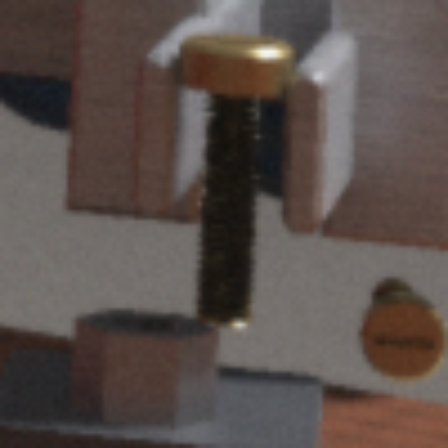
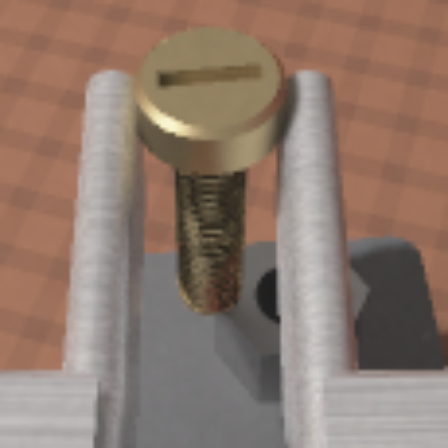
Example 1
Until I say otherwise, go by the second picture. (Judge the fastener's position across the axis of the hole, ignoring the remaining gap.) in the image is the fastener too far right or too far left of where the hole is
too far left
